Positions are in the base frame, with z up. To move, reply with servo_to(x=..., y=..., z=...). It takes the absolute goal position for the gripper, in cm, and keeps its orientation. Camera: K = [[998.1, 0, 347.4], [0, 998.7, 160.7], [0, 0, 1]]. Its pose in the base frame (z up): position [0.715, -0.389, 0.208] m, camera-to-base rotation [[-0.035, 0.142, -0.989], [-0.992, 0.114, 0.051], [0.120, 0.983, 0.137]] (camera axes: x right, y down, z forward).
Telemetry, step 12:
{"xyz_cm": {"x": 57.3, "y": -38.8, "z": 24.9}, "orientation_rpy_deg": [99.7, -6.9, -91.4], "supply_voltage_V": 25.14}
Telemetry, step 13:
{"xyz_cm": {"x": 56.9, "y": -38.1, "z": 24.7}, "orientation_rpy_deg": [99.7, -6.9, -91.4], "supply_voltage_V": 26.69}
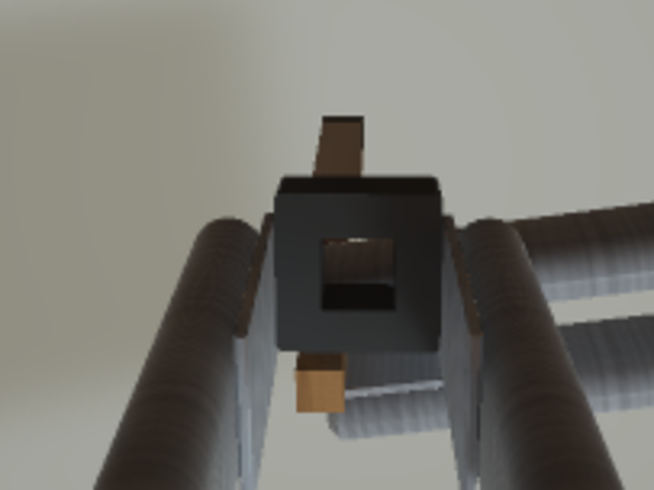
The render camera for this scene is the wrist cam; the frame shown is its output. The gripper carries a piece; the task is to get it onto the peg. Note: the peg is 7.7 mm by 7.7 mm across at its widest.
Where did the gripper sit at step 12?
{"x": 57.3, "y": -38.8, "z": 24.9}
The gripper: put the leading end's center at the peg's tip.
servo_to(x=56.5, y=-37.2, z=27.1)
